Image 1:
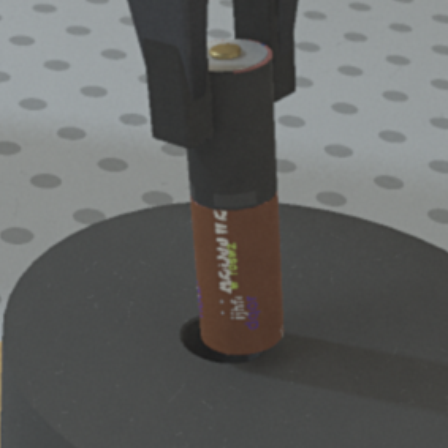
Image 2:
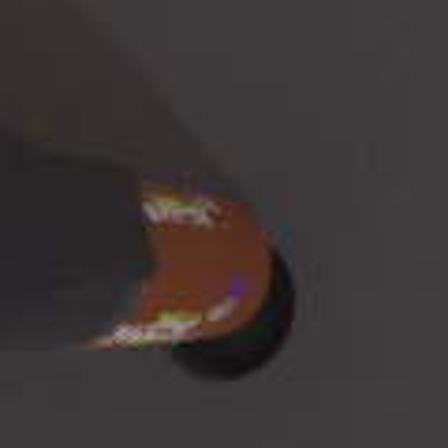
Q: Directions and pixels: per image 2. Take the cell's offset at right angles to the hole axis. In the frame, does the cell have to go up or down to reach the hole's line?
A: It has to go down in the frame.
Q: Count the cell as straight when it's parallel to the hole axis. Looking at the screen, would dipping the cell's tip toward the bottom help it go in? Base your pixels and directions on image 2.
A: Yes
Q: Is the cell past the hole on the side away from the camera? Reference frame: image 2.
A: Yes
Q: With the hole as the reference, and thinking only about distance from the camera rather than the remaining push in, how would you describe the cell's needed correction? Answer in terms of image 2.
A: Closer to the camera
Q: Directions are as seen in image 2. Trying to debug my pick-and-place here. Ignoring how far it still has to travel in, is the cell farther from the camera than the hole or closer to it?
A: Farther
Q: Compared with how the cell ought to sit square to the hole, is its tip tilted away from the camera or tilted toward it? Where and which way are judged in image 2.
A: Away from the camera
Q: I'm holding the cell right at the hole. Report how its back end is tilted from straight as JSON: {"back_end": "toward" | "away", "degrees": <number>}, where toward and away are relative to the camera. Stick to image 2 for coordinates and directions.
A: {"back_end": "toward", "degrees": 8}
